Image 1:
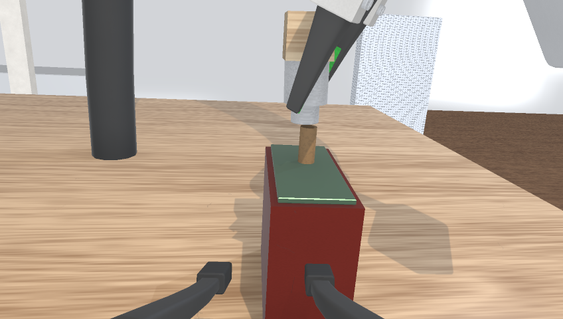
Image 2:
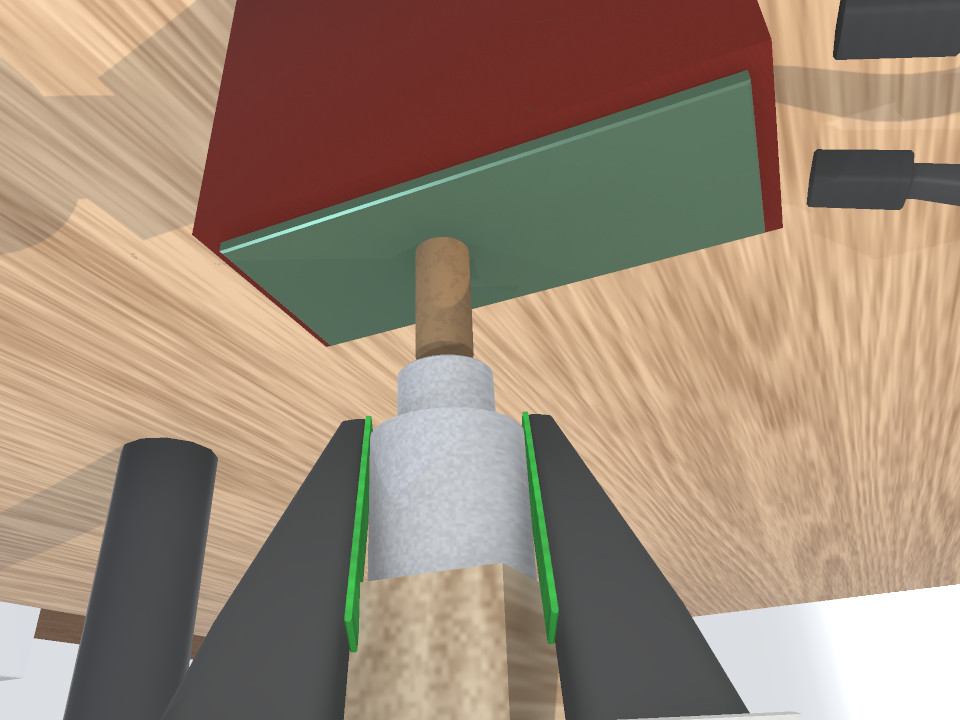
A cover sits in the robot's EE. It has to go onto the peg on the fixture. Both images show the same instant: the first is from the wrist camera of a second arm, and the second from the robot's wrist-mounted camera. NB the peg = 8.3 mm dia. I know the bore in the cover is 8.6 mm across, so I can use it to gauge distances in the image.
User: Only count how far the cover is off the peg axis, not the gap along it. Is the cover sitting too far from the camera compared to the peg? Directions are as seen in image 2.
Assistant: Yes
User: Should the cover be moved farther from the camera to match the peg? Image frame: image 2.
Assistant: No
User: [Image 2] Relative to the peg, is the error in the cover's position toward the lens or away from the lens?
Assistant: Away from the lens
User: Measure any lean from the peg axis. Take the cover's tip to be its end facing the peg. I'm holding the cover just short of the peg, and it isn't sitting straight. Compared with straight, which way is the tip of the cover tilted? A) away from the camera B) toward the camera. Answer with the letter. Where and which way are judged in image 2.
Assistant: B
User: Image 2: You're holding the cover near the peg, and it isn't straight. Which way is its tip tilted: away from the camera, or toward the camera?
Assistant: toward
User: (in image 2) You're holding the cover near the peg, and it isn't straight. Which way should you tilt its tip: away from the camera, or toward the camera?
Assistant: away
